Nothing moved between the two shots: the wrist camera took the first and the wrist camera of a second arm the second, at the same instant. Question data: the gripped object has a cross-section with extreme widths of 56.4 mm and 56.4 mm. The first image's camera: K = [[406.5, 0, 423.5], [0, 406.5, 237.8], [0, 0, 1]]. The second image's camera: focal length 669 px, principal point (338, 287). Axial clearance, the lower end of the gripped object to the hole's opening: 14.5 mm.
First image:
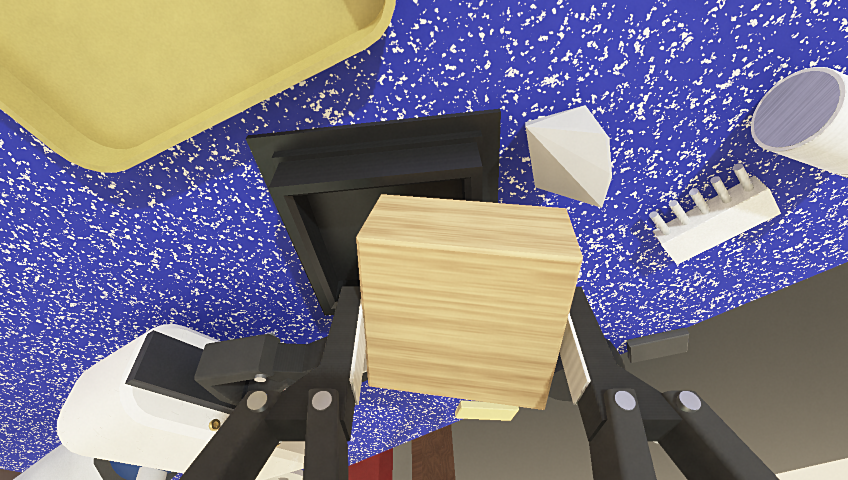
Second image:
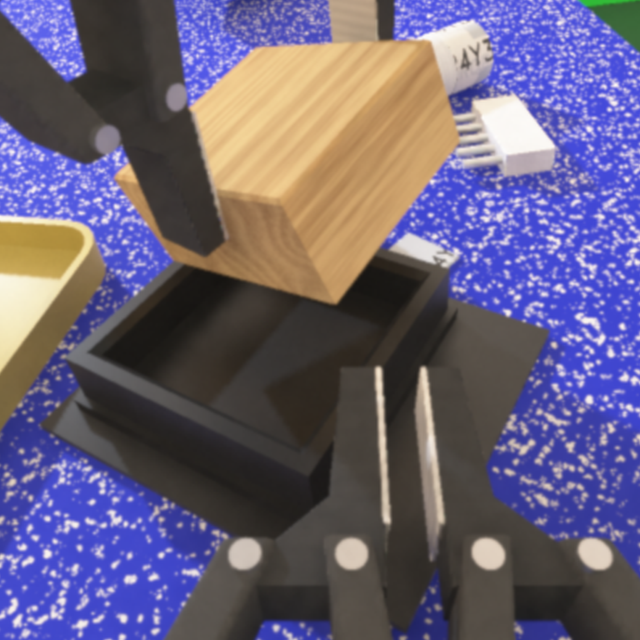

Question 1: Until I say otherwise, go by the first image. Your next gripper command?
Tilt the gripped object's rear end 10 degrees to the right and 13 degrees further from the camera, pivoting on its leading end. Twist it 6 degrees anticlockwise, as seen from its rear end. Shift the gripped object 26 mm to the left and 2 mm further from the camera. Then push it straight in.
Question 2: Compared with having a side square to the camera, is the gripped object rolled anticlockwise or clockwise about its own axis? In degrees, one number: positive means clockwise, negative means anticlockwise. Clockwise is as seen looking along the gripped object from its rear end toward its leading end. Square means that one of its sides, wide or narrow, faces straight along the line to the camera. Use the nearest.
-1
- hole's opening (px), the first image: (390, 252)
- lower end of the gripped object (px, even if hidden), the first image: (465, 274)
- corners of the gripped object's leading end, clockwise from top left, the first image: (385, 196), (561, 209), (534, 342), (390, 325)
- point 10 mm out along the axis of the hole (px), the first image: (390, 272)
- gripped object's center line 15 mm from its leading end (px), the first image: (462, 302)
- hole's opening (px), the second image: (265, 311)
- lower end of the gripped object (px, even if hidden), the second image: (313, 205)
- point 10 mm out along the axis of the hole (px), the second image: (258, 280)
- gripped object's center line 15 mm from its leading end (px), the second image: (290, 157)
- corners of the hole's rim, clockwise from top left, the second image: (98, 349), (241, 218), (420, 275), (299, 443)
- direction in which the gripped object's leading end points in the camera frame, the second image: [0.36, 0.68, 0.64]
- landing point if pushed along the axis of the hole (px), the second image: (319, 249)
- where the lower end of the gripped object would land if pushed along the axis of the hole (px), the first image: (461, 245)
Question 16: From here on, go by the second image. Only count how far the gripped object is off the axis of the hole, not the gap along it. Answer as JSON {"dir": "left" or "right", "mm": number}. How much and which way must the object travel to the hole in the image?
{"dir": "left", "mm": 16}
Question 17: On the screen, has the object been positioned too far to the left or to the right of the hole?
It has been positioned too far to the right.
